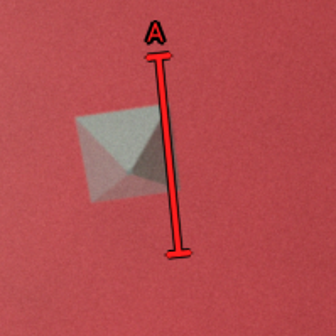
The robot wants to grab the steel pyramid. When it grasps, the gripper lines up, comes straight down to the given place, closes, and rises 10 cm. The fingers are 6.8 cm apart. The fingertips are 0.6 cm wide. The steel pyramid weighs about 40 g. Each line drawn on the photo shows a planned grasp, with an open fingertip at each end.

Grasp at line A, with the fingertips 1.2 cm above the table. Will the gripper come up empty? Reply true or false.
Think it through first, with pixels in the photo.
Open fingertips: (158, 56) and (178, 253)
Way in: clear.
Between the pads: nothing. They close 0.5 cm short of it.
Answer: true
